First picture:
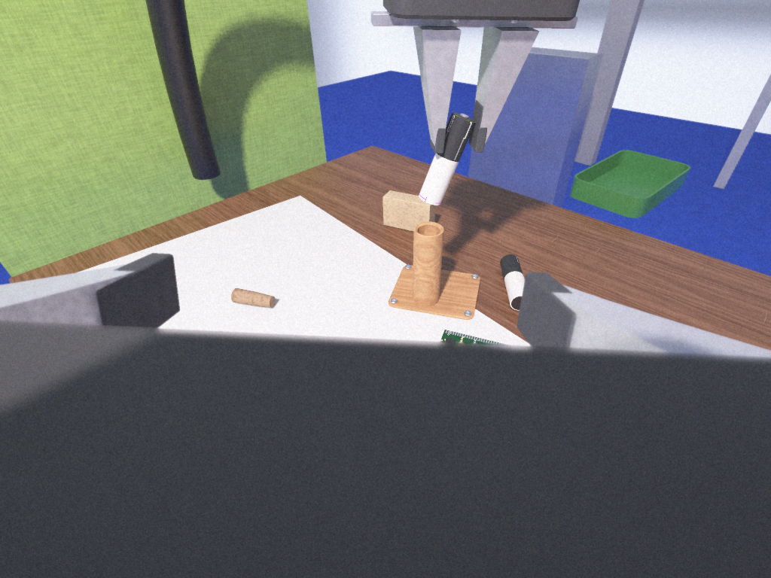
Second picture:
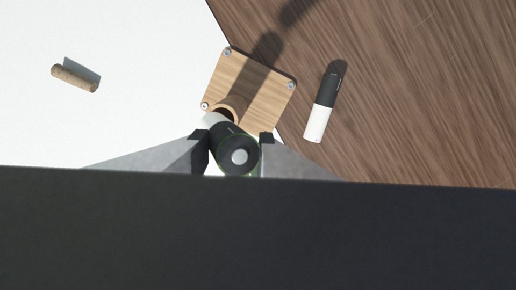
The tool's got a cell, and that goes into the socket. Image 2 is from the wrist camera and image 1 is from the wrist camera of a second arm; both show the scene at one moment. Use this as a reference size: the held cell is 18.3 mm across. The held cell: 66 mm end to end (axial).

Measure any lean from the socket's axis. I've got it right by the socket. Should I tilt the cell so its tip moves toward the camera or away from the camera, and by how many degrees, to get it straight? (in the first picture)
Tip away from the camera, 7.5°
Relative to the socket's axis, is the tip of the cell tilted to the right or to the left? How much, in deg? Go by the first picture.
19.7° left
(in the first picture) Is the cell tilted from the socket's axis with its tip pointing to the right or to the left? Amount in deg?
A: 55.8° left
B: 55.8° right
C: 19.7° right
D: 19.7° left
D
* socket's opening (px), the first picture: (428, 228)
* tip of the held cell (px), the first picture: (429, 200)
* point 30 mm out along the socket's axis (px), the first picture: (430, 195)
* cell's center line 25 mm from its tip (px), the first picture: (441, 170)
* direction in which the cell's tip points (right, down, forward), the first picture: [-0.32, 0.79, 0.52]
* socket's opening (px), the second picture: (221, 120)
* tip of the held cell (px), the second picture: (213, 126)
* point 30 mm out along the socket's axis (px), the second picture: (212, 129)
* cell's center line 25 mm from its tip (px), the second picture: (220, 134)
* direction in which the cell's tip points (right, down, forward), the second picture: [-0.31, -0.25, 0.92]
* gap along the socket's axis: 25.3 mm
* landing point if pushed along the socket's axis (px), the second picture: (220, 119)
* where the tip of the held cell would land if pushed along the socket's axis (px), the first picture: (428, 228)
